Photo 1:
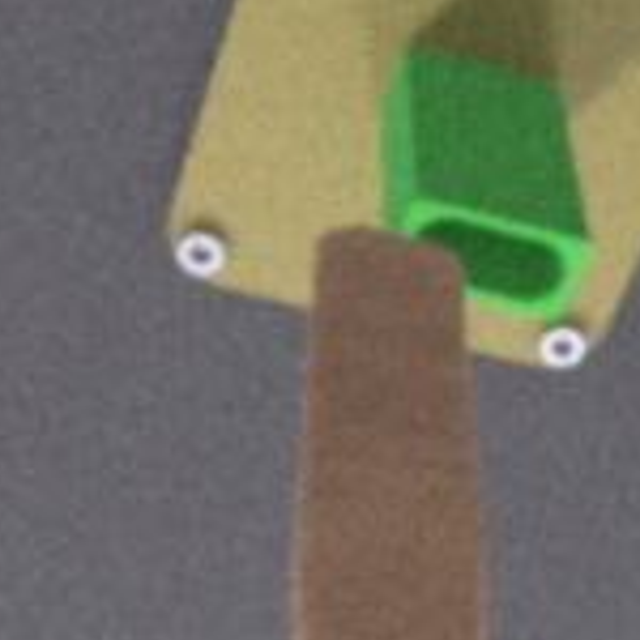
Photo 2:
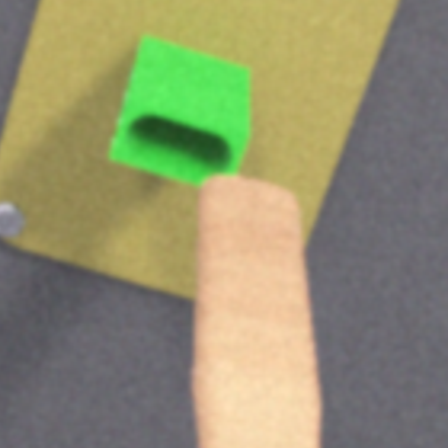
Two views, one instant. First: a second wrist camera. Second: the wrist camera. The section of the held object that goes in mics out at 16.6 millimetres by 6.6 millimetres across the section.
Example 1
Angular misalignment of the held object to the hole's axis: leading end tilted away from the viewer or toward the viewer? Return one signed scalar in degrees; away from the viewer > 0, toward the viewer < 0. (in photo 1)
+5.0
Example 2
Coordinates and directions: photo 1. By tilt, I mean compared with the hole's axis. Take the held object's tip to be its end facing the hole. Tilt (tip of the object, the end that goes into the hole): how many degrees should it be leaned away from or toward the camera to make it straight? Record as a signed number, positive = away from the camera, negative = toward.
-5.0°
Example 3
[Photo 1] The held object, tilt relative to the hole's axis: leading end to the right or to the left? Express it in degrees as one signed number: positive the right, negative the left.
+0.7
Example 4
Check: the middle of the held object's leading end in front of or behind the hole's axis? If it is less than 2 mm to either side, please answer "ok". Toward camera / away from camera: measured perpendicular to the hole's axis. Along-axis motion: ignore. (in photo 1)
in front
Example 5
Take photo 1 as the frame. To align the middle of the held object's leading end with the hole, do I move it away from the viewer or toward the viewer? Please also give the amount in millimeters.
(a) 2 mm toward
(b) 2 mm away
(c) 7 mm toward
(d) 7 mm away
d
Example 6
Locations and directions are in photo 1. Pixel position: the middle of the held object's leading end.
(387, 246)
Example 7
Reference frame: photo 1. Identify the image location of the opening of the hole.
(488, 260)
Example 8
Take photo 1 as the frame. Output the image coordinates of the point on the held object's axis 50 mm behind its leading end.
(389, 512)
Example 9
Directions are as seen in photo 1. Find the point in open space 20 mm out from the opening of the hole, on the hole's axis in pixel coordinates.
(500, 363)
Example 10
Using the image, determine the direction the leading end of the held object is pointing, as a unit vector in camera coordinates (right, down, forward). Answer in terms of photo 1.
[0.02, -0.45, 0.89]
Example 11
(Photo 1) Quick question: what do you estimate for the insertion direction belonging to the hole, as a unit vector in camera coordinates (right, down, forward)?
[0.00, -0.53, 0.85]
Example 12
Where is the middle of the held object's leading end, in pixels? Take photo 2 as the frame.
(247, 189)
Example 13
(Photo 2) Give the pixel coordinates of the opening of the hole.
(178, 146)
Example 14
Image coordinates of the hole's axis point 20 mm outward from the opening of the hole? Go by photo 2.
(173, 190)
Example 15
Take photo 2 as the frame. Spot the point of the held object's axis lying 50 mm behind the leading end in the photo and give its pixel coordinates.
(254, 353)
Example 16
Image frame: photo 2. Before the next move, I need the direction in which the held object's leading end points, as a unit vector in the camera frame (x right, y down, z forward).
[-0.02, -0.47, 0.88]
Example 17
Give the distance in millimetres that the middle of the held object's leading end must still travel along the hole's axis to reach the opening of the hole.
5 mm
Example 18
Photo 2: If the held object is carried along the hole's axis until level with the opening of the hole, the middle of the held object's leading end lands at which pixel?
(247, 178)
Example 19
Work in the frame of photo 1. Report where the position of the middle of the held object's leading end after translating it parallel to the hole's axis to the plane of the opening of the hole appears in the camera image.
(386, 220)
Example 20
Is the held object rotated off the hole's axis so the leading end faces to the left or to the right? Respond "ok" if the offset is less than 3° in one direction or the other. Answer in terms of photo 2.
ok
